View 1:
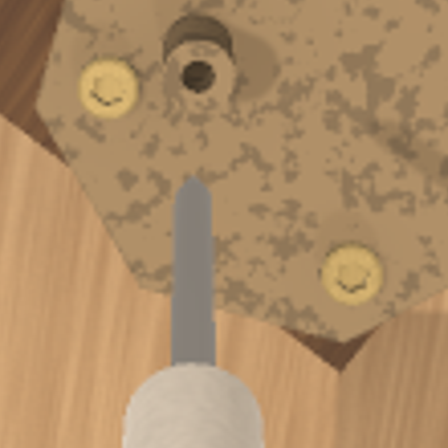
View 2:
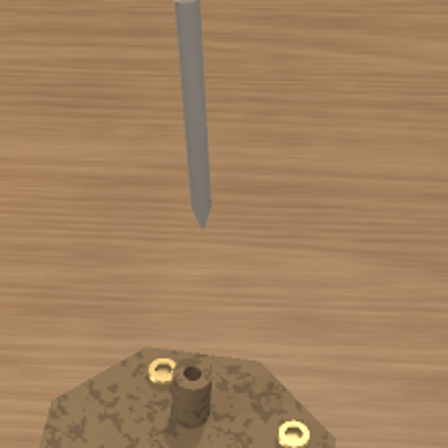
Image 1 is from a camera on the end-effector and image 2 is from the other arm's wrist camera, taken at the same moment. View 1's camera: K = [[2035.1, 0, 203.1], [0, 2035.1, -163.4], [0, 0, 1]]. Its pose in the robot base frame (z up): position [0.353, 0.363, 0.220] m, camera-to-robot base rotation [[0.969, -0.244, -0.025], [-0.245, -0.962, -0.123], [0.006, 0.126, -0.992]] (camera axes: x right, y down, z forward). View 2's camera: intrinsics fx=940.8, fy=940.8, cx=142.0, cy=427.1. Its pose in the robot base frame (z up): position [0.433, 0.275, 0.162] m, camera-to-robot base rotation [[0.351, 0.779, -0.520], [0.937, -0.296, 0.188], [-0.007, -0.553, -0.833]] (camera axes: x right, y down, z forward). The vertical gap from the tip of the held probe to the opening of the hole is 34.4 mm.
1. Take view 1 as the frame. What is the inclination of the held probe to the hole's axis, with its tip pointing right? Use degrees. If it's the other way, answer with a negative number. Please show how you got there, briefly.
Tip at [193, 178]
30 mm back along its center line: [193, 355]
If it were straight, that would be at [193, 314]
The difference has a component of 0.5 px left
At about 15.44 px/mm, that's 0.5 / 15.44 = 0.0 mm
Its rear end leans asin(0.0 / 30) = 0° that way
Answer: 0
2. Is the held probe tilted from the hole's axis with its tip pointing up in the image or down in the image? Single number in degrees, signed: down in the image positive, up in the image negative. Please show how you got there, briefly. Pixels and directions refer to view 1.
Tip at [193, 178]
30 mm back along its center line: [193, 355]
If it were straight, that would be at [193, 314]
The difference has a component of 42.6 px down in the image
At about 14.84 px/mm, that's 42.6 / 14.84 = 2.9 mm
Its rear end leans asin(2.9 / 30) = 6° that way, so its tip points up in the image
Answer: -6
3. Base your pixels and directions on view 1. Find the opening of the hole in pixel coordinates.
[198, 76]
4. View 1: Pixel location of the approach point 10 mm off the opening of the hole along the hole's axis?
[198, 103]
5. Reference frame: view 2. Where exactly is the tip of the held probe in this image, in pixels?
[202, 228]
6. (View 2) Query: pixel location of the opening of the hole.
[192, 373]
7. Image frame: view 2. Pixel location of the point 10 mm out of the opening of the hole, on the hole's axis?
[194, 337]
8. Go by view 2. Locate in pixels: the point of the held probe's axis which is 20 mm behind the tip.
[195, 116]
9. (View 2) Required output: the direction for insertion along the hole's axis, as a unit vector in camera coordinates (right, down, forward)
[0.01, 0.55, 0.83]
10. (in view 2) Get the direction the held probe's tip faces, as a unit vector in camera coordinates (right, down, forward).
[0.10, 0.54, 0.83]
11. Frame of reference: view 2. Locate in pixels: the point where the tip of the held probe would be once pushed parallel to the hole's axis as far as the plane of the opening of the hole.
[193, 370]
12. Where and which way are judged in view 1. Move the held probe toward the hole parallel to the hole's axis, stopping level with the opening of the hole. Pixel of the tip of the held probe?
[192, 73]
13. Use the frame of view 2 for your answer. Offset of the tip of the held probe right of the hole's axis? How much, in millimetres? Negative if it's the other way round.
0.2
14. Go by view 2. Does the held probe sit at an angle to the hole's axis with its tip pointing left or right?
right
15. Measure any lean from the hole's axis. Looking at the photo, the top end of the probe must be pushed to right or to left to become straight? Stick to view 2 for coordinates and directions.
right
